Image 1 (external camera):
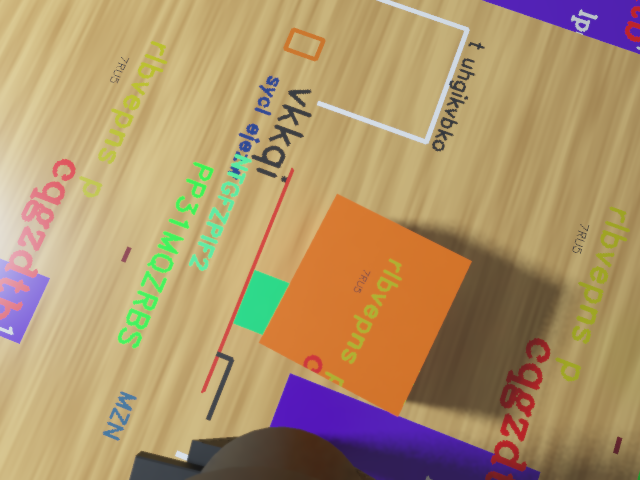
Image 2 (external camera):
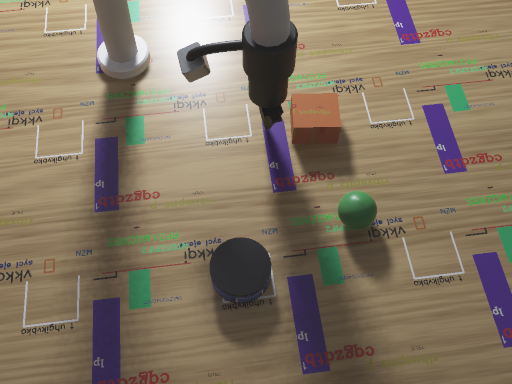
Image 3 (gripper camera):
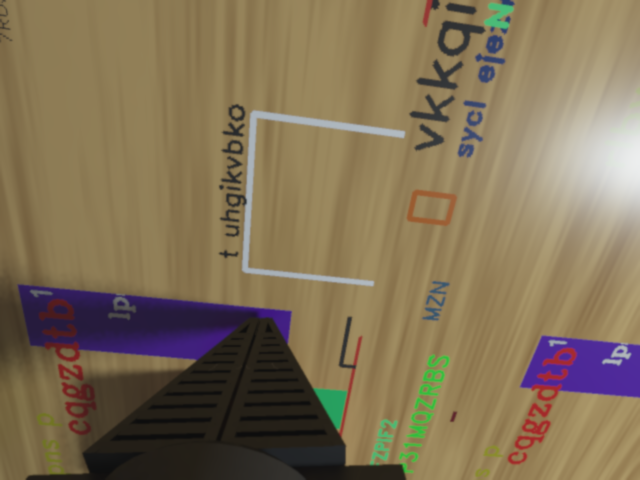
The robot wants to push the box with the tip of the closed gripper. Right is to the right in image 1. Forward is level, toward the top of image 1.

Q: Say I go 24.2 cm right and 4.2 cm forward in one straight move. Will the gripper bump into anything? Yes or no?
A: Yes
